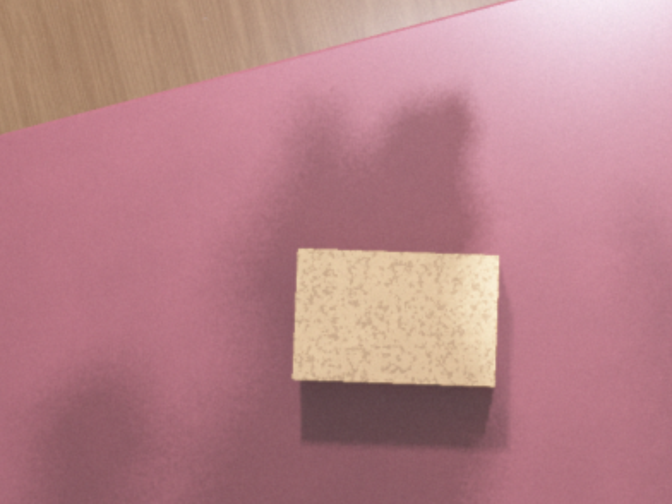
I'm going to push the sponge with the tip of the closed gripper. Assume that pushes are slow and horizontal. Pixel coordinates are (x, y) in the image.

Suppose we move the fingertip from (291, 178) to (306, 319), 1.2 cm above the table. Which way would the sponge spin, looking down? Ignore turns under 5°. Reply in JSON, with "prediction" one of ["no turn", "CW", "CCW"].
{"prediction": "CCW"}
